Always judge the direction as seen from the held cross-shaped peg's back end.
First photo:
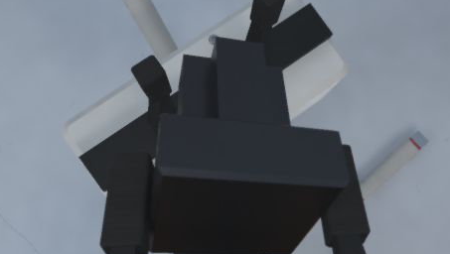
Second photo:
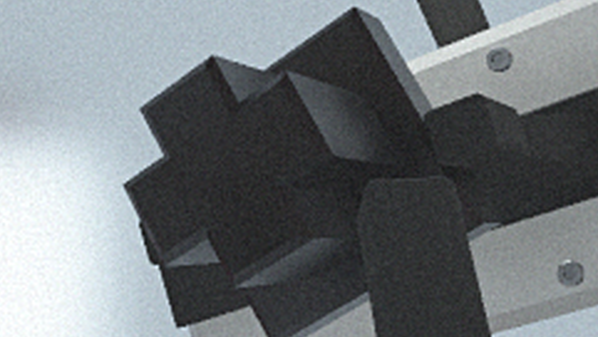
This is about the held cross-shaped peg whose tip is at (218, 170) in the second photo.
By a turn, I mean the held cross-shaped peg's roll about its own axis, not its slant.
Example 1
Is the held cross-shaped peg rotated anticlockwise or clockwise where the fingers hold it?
Clockwise
